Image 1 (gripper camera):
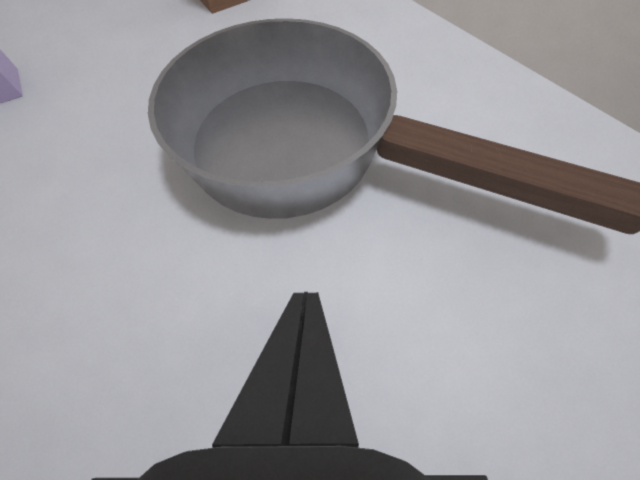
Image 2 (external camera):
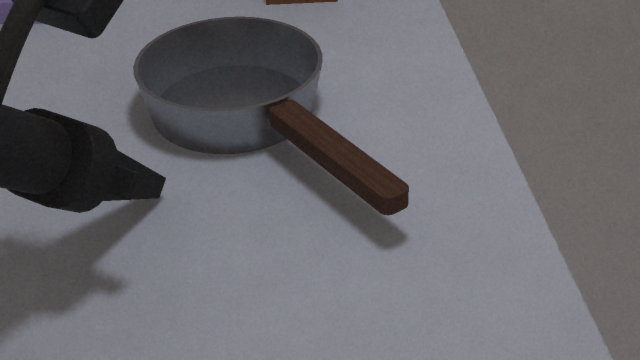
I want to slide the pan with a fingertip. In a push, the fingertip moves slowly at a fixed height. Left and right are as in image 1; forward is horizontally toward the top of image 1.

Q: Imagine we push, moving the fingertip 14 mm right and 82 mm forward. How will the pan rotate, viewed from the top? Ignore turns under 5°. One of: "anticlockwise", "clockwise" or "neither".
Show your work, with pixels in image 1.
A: The push goes from (306, 303) to (330, 177).
In image 1, it goes mostly up.
The center of mass is at (293, 129). Projected to the push's height, it's at (294, 135).
The push's line passes right of the center of mass.
Pushing up, right of the center of mass, turns it counterclockwise.
Answer: anticlockwise
